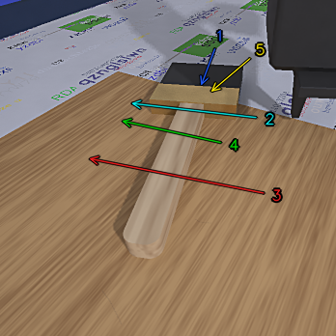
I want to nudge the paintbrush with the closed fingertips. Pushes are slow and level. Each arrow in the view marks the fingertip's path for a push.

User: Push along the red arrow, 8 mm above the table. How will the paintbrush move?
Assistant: It slides, and turns clockwise by about 30° (seen from above).
